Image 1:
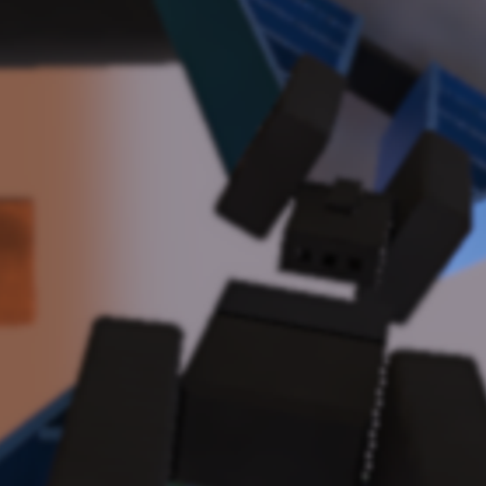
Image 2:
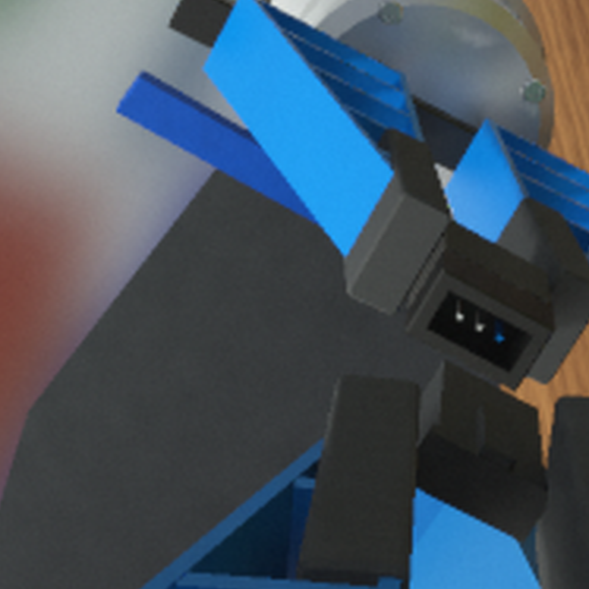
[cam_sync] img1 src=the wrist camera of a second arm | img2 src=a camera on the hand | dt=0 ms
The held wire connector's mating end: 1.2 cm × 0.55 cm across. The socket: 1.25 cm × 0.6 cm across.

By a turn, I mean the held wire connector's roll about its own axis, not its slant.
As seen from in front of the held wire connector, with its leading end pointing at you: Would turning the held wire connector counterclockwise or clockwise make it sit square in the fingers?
Clockwise
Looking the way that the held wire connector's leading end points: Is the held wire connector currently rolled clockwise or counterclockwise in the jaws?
Clockwise
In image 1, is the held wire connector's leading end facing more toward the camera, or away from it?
Toward
